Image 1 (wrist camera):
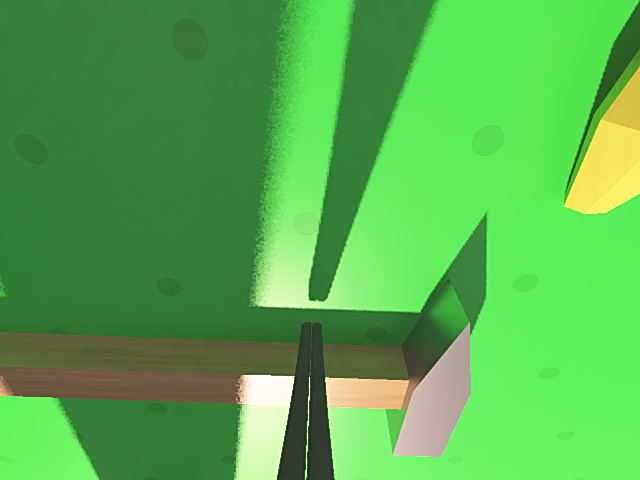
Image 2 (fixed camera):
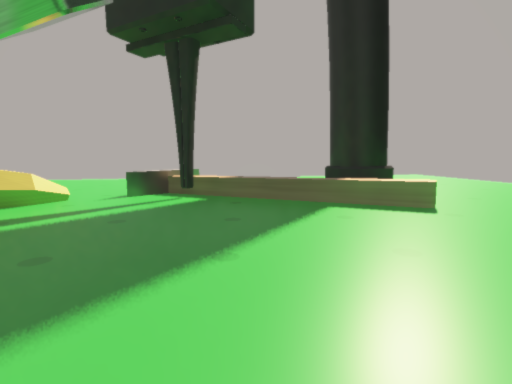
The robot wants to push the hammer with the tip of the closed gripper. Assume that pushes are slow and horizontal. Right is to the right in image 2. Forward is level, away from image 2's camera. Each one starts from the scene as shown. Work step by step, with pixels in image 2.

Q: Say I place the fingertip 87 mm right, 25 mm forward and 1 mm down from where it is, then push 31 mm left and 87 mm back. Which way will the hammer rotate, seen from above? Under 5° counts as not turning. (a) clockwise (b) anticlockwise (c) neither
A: Center of mass: (182, 181)
Path: (291, 184) to (257, 198)
Looking along the push, its line passes 100 mm left of the center of mass.
Pushing on the left turns it clockwise.
Answer: a

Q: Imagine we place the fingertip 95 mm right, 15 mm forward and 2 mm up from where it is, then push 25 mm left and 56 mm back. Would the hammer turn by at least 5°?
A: Center of mass: (182, 181)
Path: (301, 182) to (278, 189)
Looking along the push, its line passes 110 mm left of the center of mass.
Pushing on the left turns it clockwise.
Answer: Yes

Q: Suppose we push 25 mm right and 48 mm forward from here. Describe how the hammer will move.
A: Center of mass: (182, 181)
Path: (187, 188) to (224, 183)
Looking along the push, its line passes 31 mm right of the center of mass.
Pushing on the right turns it counterclockwise.
Answer: It slides, and turns counterclockwise by about 40° (seen from above).

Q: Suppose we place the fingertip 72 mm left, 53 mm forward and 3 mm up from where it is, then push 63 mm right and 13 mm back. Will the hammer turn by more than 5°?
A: Center of mass: (182, 181)
Path: (127, 181) to (188, 181)
Looking along the push, its line passes 1 mm left of the center of mass.
That leaves almost no lever to turn it.
Answer: No.

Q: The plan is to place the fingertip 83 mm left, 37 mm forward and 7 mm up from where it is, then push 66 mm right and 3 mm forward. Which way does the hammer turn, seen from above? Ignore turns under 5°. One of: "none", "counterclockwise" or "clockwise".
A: Center of mass: (182, 181)
Path: (107, 177) to (178, 176)
The line of the push goes through the center of mass.
That leaves almost no lever to turn it.
Answer: none

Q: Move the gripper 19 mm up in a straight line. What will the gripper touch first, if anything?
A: Path of the gripper's tip: (187, 188) to (186, 164)
Height above the table: 8 mm to 27 mm
Nothing is in the way.
Answer: Nothing

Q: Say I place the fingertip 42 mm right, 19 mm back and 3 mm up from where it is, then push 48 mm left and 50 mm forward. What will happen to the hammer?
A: Center of mass: (182, 181)
Path: (237, 185) to (188, 181)
Looking along the push, its line passes 1 mm left of the center of mass.
The fingertip meets that side 72° from head-on, so it slides along it, and the force ends up right of the center of mass.
That turns it counterclockwise.
Answer: It slides, and turns counterclockwise by about 15° (seen from above).

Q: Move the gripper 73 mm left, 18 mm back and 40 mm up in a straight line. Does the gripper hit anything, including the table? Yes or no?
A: Path of the gripper's tip: (187, 188) to (79, 137)
Height above the table: 8 mm to 47 mm
Nothing is in the way.
Answer: No
